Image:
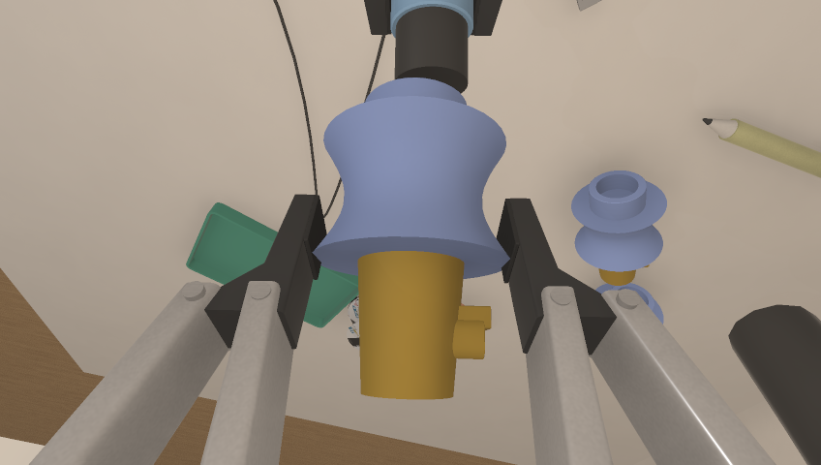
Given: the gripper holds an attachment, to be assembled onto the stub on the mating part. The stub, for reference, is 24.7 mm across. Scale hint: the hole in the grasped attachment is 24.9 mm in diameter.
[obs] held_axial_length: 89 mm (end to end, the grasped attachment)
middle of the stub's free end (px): (431, 85)
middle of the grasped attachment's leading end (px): (415, 110)
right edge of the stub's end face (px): (467, 85)
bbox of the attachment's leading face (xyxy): [364, 77, 467, 136]
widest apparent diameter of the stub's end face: 73 px
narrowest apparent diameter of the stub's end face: 34 px
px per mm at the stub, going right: 3.0
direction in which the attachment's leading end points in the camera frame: [0.03, -0.96, 0.29]
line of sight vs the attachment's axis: 56°
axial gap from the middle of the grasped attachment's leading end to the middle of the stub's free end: 8.7 mm
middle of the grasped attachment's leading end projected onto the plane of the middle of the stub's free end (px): (416, 85)
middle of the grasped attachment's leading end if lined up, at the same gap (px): (430, 110)
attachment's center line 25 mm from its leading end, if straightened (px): (414, 183)
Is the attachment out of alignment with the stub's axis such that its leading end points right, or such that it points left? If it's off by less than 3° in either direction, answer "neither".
neither
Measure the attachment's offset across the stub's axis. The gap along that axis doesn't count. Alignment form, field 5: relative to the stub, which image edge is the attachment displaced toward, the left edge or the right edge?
Left edge
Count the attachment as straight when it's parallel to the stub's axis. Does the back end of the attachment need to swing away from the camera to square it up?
Yes
